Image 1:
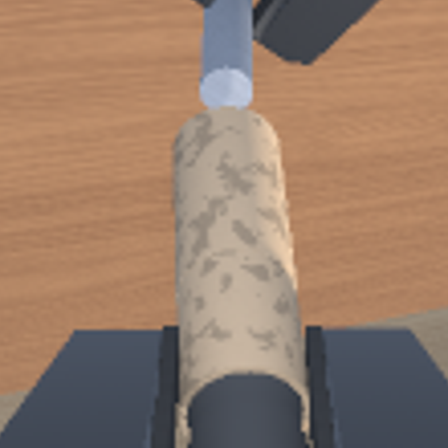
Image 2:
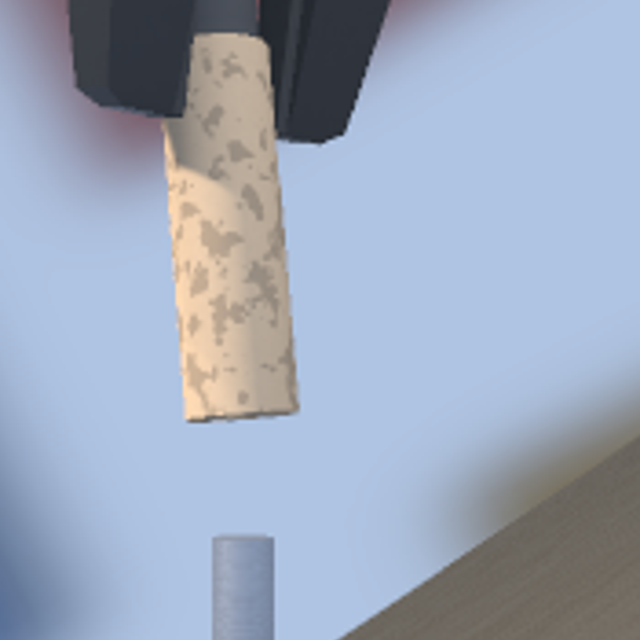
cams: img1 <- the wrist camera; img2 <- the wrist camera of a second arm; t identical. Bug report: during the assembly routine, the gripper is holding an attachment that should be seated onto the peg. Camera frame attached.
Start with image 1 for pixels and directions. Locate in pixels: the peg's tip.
x=226, y=91
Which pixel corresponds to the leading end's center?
x=226, y=148
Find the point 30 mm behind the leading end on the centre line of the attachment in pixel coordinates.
x=241, y=359
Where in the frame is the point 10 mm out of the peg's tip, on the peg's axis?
x=225, y=139
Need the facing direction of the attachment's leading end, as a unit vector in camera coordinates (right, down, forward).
[-0.06, -0.49, 0.87]
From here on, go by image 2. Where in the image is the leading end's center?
x=242, y=418
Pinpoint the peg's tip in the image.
x=242, y=537
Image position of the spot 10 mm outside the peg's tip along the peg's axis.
x=243, y=434
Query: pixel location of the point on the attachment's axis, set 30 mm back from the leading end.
x=218, y=113
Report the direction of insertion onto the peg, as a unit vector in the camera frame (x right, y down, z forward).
[0.00, 1.00, -0.03]
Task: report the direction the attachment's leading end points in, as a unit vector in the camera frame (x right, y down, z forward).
[0.08, 1.00, -0.05]
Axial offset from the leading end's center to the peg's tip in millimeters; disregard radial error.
11.6 mm
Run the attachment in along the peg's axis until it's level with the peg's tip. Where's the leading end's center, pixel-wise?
x=242, y=537
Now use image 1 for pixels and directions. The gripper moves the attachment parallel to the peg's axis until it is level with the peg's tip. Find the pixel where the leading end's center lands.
x=226, y=91
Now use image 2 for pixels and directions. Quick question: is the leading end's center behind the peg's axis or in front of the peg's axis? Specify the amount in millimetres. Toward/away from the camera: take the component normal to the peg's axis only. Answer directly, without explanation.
0.0 mm
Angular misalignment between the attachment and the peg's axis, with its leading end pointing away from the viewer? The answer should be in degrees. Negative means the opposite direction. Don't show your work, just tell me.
-1
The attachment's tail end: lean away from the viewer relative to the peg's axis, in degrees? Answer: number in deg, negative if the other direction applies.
1
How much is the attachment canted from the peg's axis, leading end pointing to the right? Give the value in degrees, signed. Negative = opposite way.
5
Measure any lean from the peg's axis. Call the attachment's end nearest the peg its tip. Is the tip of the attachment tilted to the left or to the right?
The tip is tilted to the right.
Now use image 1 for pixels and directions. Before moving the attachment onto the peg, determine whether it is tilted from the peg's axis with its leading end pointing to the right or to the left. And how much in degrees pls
left, 3°
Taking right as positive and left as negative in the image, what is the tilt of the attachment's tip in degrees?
-3°
